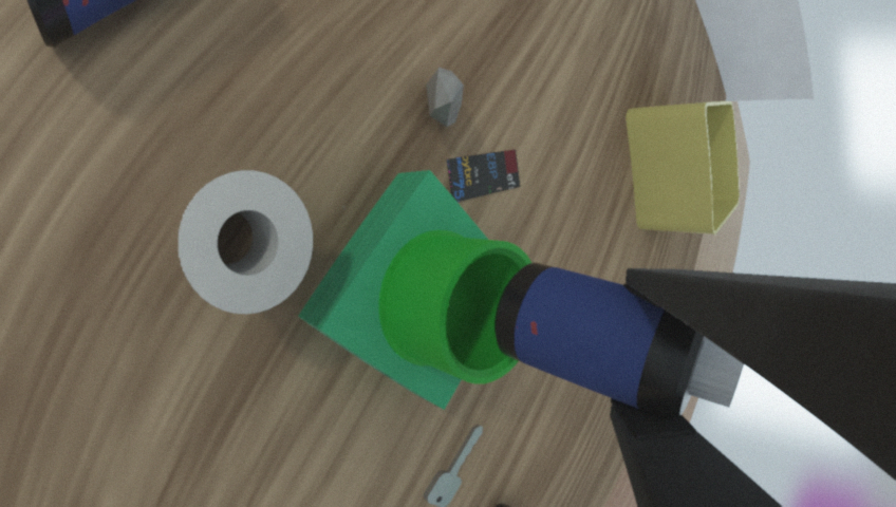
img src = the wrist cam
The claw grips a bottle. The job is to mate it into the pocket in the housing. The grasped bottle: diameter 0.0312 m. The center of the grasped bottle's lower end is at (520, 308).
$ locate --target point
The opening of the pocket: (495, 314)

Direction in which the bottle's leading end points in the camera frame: [-0.72, -0.20, 0.66]
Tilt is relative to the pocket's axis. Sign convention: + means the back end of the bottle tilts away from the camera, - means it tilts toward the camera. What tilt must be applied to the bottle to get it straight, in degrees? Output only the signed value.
-8
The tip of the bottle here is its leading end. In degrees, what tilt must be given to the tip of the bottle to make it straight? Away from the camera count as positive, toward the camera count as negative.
+8°
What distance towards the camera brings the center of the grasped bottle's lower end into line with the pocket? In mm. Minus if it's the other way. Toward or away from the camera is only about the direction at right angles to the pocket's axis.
3
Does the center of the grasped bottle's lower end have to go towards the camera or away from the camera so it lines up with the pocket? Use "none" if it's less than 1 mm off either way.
Towards
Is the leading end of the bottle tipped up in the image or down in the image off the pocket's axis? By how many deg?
5 degrees up
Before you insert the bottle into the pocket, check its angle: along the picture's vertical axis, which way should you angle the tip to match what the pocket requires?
Down
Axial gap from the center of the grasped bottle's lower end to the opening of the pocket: 7 mm
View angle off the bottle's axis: 60 degrees
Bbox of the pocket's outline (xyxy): [450, 254, 532, 371]
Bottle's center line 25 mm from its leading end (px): (590, 331)
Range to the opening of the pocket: 14.0 cm
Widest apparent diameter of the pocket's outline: 119 px
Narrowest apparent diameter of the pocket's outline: 78 px
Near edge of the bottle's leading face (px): (498, 303)
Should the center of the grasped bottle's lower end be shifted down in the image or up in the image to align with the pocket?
Down
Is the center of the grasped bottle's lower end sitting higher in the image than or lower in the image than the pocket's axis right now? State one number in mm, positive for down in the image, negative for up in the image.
-4
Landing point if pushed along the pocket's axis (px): (504, 305)
